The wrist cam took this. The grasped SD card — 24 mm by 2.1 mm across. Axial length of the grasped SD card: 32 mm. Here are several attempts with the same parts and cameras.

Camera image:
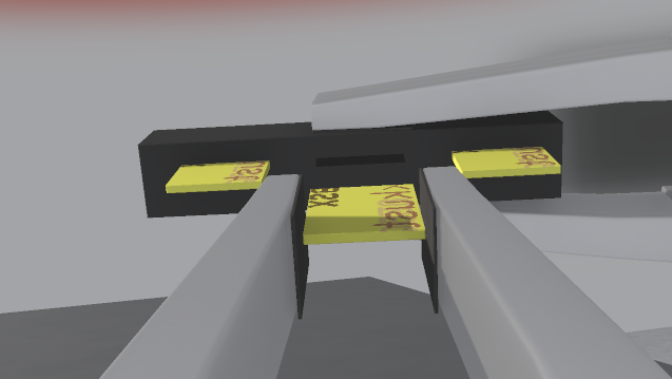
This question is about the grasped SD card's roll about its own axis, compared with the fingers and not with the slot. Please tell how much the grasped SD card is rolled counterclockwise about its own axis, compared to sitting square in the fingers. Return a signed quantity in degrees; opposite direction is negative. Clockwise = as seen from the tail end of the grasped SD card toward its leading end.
0

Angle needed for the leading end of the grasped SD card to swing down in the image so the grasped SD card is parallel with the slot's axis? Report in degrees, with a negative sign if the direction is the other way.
0

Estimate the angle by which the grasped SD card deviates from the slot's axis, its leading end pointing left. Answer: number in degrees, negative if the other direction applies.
0

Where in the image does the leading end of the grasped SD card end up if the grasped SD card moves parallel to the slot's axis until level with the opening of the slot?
(360, 160)

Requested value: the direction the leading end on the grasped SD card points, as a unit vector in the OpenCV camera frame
[0.03, -0.29, 0.96]

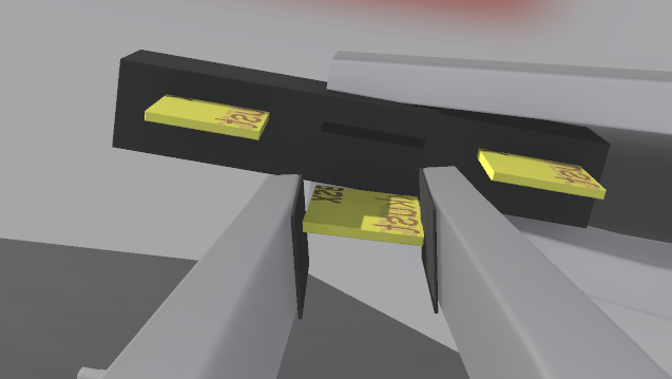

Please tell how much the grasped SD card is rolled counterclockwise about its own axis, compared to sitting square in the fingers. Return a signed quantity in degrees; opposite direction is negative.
-9

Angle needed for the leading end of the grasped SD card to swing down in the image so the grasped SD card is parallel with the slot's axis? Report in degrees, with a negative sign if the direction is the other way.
-3

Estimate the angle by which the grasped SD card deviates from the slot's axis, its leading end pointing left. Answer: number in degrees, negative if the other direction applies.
-2

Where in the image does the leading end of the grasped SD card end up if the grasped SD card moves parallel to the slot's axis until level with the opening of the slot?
(365, 193)

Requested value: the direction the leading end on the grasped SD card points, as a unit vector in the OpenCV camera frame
[0.07, -0.23, 0.97]

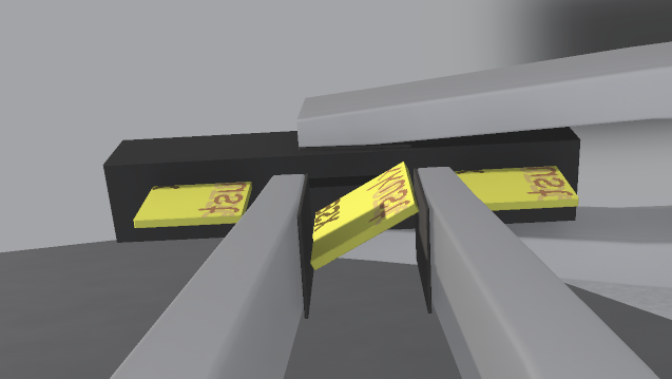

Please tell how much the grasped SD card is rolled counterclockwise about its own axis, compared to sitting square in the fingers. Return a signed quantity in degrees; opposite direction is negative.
+28

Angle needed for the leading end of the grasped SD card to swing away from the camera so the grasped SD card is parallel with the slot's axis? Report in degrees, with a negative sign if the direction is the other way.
-6

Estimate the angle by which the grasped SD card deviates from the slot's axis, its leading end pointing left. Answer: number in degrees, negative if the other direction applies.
0

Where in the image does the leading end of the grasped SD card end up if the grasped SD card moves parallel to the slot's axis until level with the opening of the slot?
(361, 182)

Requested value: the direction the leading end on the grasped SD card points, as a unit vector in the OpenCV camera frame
[0.03, -0.29, 0.96]

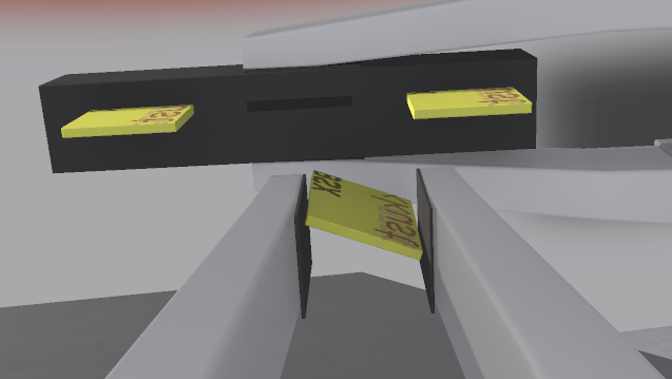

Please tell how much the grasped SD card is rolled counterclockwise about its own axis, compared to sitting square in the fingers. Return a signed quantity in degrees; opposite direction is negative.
-21

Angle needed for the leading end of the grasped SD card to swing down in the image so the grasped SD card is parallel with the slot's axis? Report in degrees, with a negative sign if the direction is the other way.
+1

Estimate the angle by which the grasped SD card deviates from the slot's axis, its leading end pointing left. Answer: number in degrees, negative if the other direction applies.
0

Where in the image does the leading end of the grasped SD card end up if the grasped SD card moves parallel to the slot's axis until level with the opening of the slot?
(361, 187)

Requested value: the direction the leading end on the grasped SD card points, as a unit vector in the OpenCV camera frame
[0.02, -0.30, 0.95]

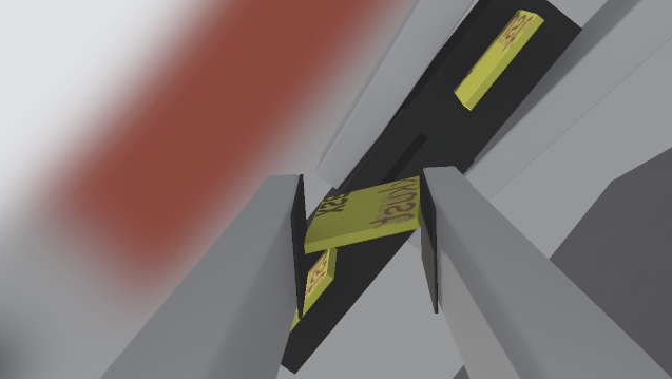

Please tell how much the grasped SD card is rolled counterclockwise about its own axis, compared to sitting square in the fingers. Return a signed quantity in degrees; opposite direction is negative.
+13

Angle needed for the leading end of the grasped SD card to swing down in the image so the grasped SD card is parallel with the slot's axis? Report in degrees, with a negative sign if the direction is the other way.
+1

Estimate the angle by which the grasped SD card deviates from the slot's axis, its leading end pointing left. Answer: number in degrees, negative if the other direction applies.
-5

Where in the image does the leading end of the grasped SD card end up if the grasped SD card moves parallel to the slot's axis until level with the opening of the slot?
(373, 179)

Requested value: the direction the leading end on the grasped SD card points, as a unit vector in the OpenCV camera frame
[0.14, -0.28, 0.95]

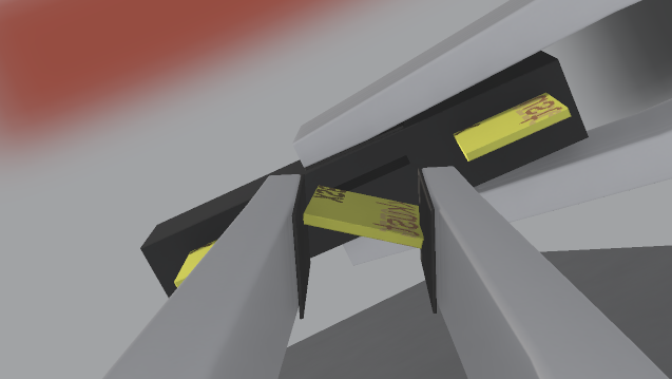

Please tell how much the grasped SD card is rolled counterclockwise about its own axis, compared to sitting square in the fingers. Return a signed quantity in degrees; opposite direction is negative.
-14

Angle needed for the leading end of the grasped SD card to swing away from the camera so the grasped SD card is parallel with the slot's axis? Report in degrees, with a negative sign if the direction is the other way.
-6

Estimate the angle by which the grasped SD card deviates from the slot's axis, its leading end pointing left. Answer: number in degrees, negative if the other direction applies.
-3

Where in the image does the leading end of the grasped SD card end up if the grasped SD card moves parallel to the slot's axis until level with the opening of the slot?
(366, 186)

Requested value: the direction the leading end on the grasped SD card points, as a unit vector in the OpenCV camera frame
[0.08, -0.18, 0.98]

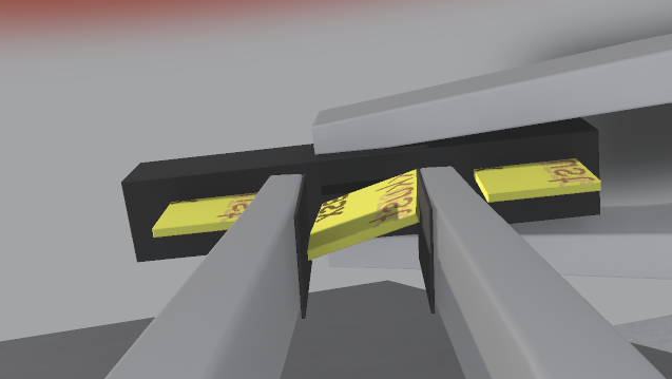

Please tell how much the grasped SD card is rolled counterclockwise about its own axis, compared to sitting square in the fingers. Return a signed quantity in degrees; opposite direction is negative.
+19

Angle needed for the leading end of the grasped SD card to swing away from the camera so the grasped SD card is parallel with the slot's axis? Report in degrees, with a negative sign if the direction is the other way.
0

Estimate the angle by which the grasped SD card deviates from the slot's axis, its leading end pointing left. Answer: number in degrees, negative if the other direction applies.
-5

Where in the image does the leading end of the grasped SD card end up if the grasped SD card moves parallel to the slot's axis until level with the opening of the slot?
(370, 185)

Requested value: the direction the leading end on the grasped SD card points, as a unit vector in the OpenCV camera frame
[0.12, -0.29, 0.95]
